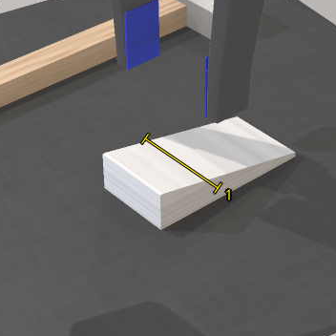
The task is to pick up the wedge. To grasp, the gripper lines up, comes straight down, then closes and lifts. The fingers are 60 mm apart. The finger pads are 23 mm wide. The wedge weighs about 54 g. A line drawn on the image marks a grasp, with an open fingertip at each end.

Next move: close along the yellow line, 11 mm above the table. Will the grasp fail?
No
